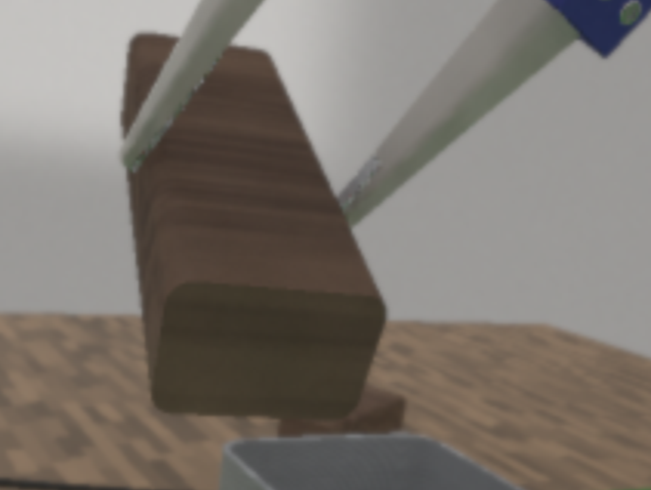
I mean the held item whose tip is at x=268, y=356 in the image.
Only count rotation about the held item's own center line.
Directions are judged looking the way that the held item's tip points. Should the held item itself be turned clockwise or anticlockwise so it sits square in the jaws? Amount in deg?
anticlockwise, 28°
